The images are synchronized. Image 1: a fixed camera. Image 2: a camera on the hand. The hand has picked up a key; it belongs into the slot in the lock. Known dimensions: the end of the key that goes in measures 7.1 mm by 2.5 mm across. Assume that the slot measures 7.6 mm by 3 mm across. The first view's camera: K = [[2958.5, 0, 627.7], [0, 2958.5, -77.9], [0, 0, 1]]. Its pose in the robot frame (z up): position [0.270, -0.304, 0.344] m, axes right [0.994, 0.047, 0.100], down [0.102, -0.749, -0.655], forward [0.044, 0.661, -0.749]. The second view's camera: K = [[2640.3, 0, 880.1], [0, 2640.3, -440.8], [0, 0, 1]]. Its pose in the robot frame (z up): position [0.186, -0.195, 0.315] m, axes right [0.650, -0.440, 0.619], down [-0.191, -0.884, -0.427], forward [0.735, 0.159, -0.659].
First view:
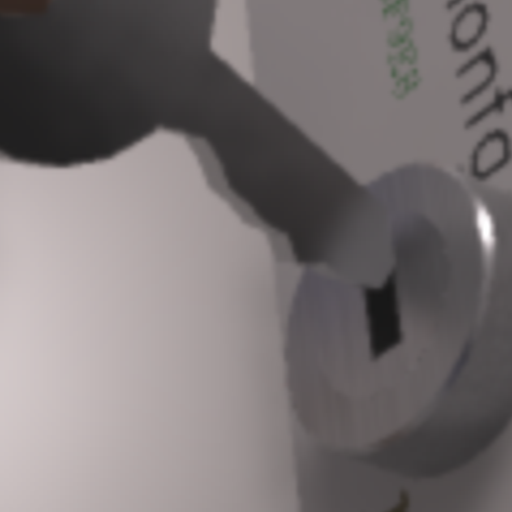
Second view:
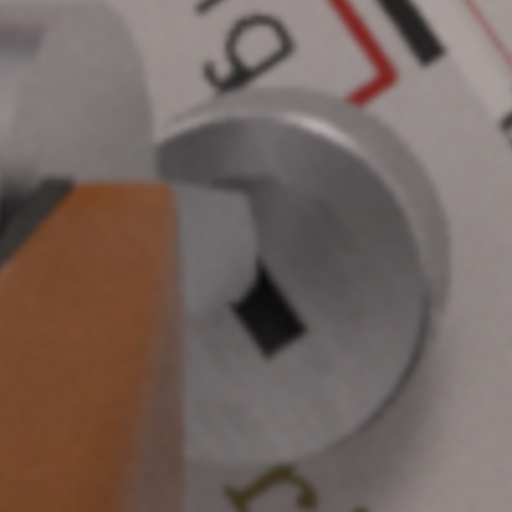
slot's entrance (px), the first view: (381, 303)
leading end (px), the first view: (377, 275)
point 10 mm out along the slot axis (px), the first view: (268, 258)
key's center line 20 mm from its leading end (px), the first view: (177, 98)
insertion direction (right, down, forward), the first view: [0.69, 0.38, 0.62]
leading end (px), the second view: (234, 261)
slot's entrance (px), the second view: (250, 290)
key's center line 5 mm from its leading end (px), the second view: (209, 259)
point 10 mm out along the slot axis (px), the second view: (201, 345)
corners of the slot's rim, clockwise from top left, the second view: (190, 250), (233, 220), (309, 331), (266, 360)
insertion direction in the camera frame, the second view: [0.02, -0.01, 1.00]
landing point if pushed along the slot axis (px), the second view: (236, 258)
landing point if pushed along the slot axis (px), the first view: (382, 277)
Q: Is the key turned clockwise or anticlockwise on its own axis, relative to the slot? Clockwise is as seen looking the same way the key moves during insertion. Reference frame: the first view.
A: clockwise
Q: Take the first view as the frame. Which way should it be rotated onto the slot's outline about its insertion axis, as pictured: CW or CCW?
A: CCW
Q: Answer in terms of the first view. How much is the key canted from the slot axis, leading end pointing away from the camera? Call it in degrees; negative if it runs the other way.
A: -4.2
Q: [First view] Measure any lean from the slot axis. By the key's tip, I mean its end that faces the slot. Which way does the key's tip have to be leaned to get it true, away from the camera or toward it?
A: Away
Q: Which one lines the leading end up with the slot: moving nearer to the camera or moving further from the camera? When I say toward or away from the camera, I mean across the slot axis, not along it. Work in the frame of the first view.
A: nearer
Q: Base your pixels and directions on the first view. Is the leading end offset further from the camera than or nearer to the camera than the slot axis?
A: further
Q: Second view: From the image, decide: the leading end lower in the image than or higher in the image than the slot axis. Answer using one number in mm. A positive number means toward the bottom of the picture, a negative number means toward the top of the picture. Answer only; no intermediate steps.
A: -1.8
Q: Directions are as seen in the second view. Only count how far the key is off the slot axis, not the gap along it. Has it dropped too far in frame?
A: No
